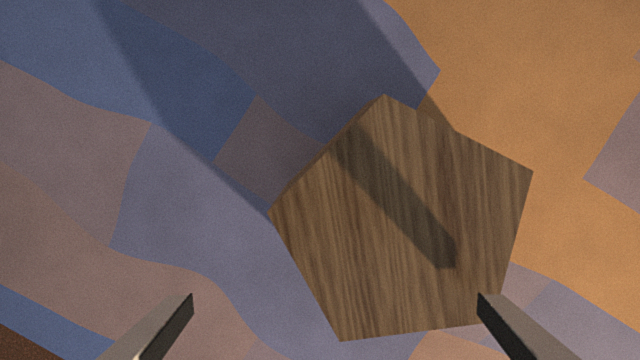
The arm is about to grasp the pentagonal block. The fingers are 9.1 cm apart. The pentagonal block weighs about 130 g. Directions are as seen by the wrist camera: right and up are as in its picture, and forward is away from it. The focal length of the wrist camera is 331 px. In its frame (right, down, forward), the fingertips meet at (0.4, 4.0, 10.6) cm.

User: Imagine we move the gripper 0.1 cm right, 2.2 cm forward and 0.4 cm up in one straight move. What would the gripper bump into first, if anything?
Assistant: The pentagonal block

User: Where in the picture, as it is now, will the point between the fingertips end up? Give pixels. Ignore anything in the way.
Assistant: (332, 271)

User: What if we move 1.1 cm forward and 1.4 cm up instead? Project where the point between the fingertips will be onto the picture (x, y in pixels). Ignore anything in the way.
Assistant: (331, 251)
